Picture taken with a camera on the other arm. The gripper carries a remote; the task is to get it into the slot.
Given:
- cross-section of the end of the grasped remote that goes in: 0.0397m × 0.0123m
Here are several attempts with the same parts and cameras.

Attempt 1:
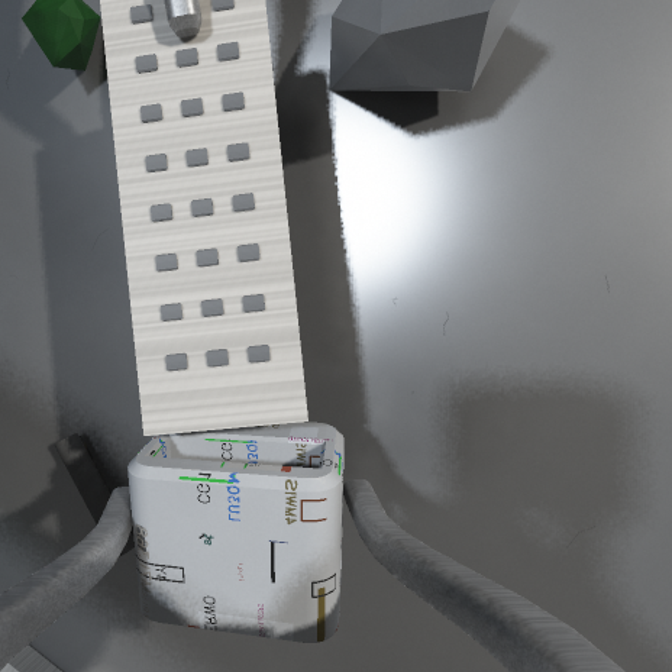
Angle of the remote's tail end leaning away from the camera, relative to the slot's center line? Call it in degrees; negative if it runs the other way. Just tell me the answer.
15
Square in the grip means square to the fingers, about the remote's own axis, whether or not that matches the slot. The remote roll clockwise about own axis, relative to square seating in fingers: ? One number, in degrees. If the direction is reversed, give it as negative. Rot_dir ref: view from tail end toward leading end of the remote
-1
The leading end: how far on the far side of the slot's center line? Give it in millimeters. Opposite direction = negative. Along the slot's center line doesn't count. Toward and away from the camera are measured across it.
1
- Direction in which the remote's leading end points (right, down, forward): [0.10, 0.99, 0.00]

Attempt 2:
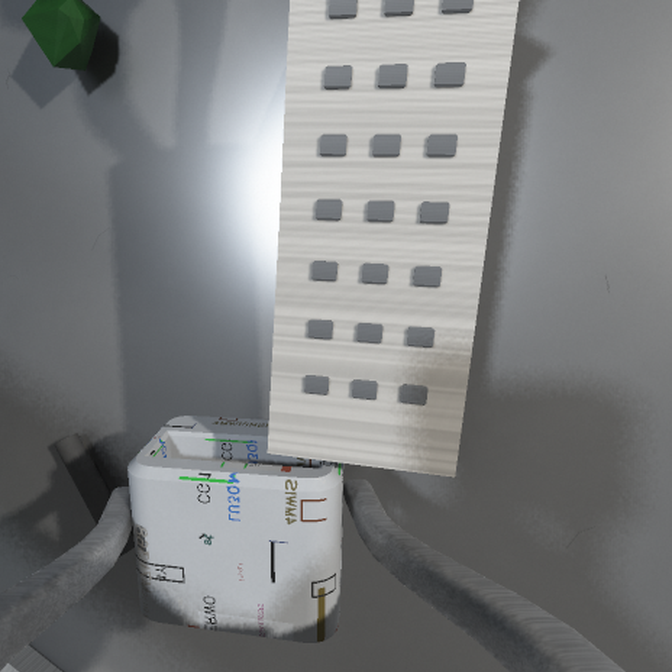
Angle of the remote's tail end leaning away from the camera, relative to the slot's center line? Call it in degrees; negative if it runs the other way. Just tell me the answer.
2
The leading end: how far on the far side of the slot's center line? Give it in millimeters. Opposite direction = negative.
-9
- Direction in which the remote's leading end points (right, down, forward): [-0.04, 0.98, 0.21]

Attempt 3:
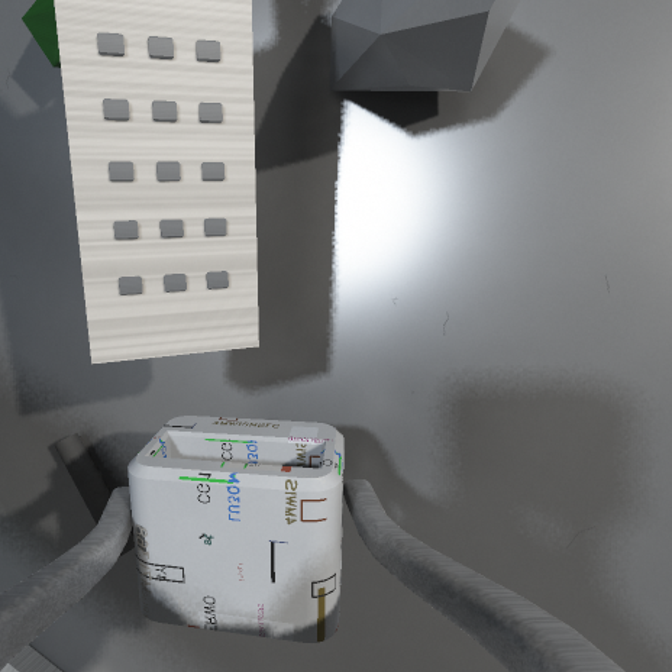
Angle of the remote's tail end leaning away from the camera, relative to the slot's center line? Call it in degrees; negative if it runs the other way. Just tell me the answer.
0
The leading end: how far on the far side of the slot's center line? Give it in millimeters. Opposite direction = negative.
5
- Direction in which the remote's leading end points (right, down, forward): [0.03, 0.97, 0.25]

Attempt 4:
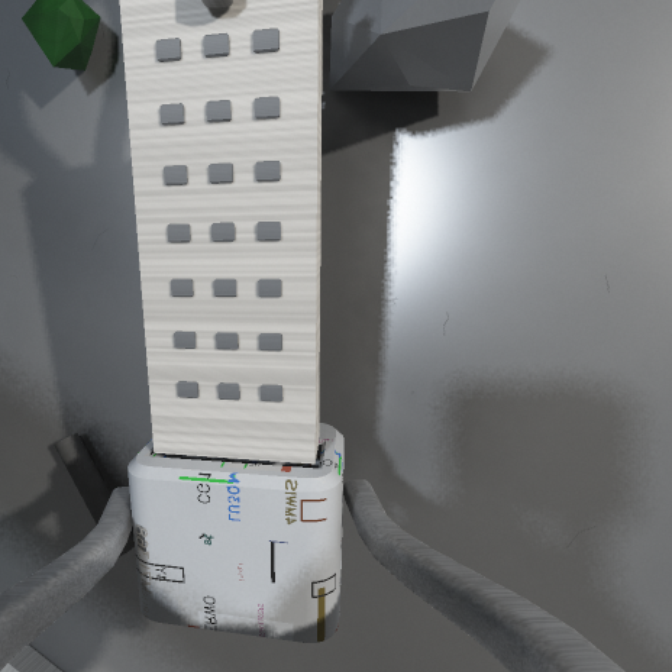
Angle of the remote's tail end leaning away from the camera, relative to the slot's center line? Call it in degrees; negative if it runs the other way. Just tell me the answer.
0
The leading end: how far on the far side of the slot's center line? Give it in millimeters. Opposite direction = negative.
0
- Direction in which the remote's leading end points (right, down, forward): [0.03, 0.97, 0.25]
